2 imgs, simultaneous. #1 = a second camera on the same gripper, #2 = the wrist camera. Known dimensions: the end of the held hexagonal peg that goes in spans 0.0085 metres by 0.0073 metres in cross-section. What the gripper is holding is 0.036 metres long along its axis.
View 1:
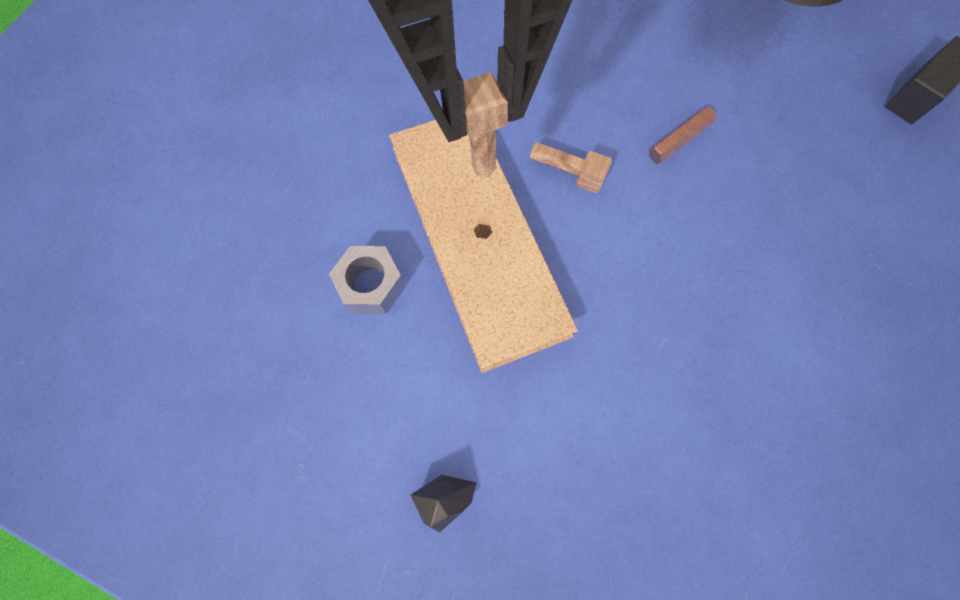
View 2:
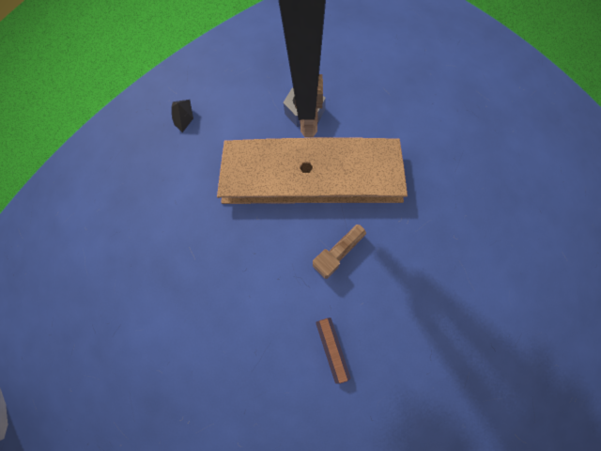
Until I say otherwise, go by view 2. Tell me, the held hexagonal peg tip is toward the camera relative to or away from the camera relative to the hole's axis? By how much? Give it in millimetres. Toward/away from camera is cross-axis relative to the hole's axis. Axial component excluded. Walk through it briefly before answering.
View 2: bottom at (308, 132), hole at (306, 167)
View 1: bottom at (484, 168), hole at (483, 230)
Let g be the gap along the axis, d the offset away from view 2's camera, and s the offset to the right in view 2
s ≈ 2.7 mm
In view 2 it looks 18.0 mm out along the axis: 0.48 g + 0.88 d - 0.01 s = 18.0
In view 1 it looks 21.3 mm out along the axis: 0.45 g - 0.37 d + 0.81 s = 21.3
Solving: g = 41.0 mm, d = -1.9 mm
Final answer: Toward, 1.9 mm
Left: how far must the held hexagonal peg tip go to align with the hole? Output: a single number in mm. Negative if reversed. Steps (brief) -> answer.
Bottom at (308, 132), hole at (306, 167)
Gap along the axis ≈ 40.7 mm
Pushed straight in, it lands at (310, 169)
Its miss has a component of 4.4 px right
Scale that way ≈ 1.62 px/mm
Offset = 4.4 / 1.62 = 2.7 mm
Final answer: 2.7
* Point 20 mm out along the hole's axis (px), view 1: (483, 206)
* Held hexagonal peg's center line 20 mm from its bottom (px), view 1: (481, 129)
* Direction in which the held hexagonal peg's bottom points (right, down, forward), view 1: [0.05, 0.32, 0.94]
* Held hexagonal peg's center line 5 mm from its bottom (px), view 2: (308, 126)
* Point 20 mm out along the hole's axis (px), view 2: (305, 150)
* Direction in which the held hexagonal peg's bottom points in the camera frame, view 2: [0.01, 0.36, 0.93]
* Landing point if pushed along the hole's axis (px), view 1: (484, 223)
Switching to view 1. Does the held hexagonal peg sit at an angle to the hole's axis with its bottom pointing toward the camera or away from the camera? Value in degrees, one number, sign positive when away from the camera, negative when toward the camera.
-1
